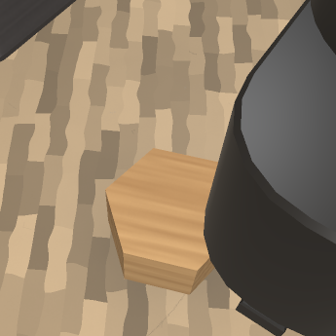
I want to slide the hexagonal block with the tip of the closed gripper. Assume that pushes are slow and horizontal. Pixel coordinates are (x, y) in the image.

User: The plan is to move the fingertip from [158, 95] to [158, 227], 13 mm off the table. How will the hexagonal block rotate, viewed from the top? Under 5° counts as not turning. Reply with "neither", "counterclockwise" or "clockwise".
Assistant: counterclockwise
